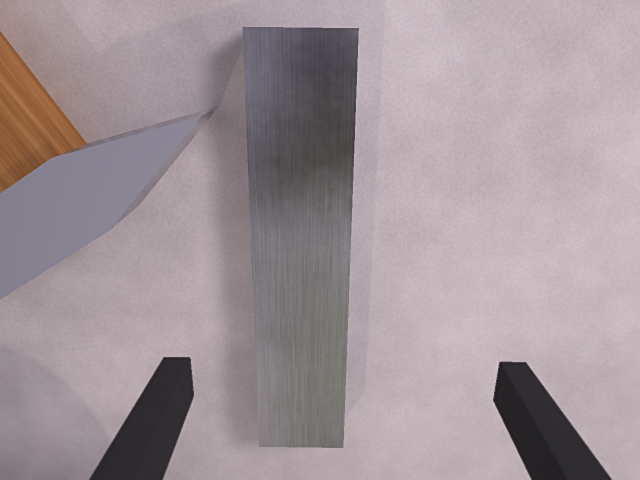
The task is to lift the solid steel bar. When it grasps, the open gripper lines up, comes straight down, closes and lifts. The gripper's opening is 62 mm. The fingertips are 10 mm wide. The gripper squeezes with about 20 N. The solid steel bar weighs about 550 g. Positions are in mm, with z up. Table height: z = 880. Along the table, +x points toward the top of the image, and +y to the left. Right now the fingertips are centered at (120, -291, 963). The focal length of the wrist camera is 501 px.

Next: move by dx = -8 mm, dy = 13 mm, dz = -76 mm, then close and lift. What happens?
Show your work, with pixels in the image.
Open fingertips: (210, 264) and (386, 266)
Their height above the table: 7 mm
Way in: clear.
The fingers overlap it by 7 mm from their tips.
Width at the pads: 32 mm
Once gripped, the pads press on it head-on.
Weight: about 550 g
Center of mass: (301, 262), 1 mm horizontally from the middle of where it's gripped
The pads can hold that.
Answer: It's held firmly, and lifts cleanly.
